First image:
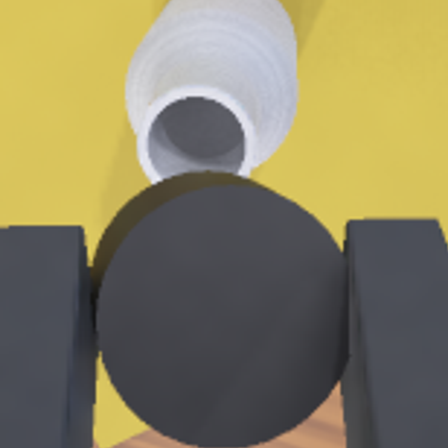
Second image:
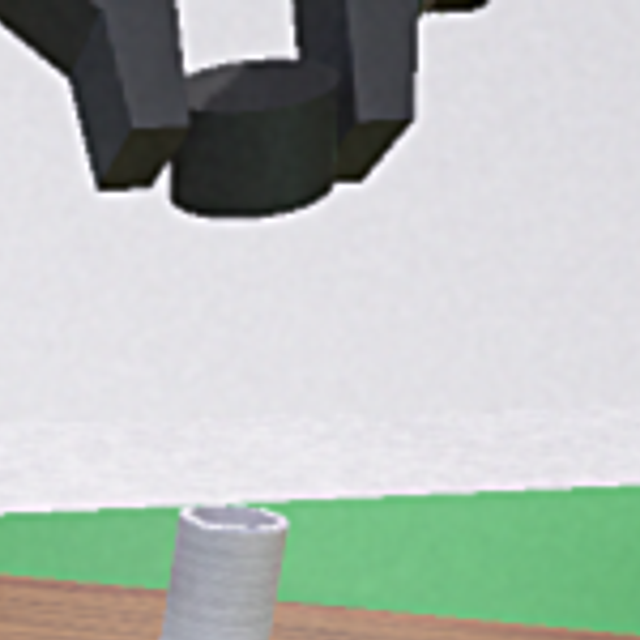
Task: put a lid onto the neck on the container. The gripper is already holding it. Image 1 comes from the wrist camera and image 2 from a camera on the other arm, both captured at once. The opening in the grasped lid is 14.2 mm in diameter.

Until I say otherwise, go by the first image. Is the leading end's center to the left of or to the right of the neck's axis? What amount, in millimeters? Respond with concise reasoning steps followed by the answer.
Leading end at [205, 287], neck at [196, 145]
Gap along the axis ≈ 35.7 mm
Pushed straight on, it lands at [227, 162]
Its miss has a component of 34.2 px right
Scale that way ≈ 9.41 px/mm
Offset = 34.2 / 9.41 = 3.6 mm
So: Right, 3.6 mm
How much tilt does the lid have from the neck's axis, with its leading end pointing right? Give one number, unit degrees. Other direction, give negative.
-9
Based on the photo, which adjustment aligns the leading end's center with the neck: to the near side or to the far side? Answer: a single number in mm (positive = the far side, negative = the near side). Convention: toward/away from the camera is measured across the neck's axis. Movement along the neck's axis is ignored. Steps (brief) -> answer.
The first image: leading end at [205, 287], neck at [196, 145]
The second image: leading end at [250, 191], neck at [234, 516]
Let g be the gap along the axis, d the offset away from the first image's camera, and s the offset to the right in the first image
s ≈ 3.6 mm
In the first image it looks 10.3 mm out along the axis: 0.27 g + 0.96 d - 0.05 s = 10.3
In the second image it looks 34.9 mm out along the axis: 0.98 g + 0.22 d - 0.03 s = 34.9
Solving: g = 35.5 mm, d = 0.9 mm
So: -0.9
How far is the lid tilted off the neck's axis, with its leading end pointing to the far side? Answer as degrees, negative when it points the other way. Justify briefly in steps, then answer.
Leading end at [205, 287]
10 mm back along its center line: [225, 313]
If it were straight, that would be at [195, 340]
The difference has a component of 30.7 px to the near side
At about 13.52 px/mm, that's 30.7 / 13.52 = 2.3 mm
Its rear end leans asin(2.3 / 10) = 13° that way, so its leading end points to the far side
So: 13
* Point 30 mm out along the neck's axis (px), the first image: [169, 239]
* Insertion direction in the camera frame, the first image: [0.05, -0.22, 0.97]
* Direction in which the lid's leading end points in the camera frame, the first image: [-0.16, -0.03, 0.99]
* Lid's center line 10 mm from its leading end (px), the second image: [252, 97]
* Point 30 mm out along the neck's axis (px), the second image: [276, 249]
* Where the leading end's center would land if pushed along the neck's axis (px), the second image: [202, 512]
